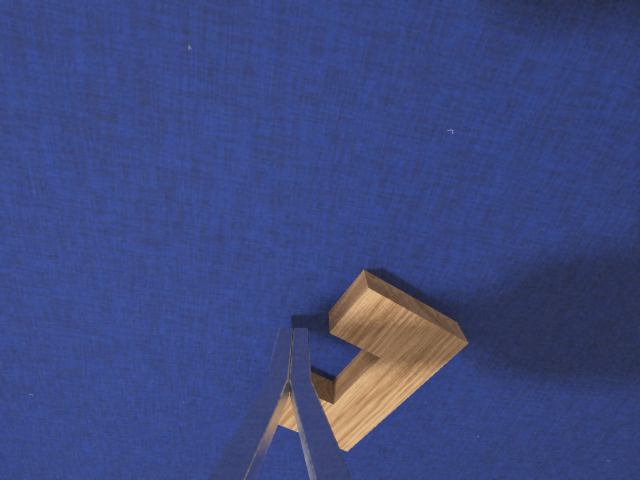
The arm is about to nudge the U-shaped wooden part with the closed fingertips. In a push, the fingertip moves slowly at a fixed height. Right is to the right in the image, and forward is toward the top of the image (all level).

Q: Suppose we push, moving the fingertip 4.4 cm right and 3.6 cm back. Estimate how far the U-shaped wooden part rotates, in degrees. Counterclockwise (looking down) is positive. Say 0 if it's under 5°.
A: 0
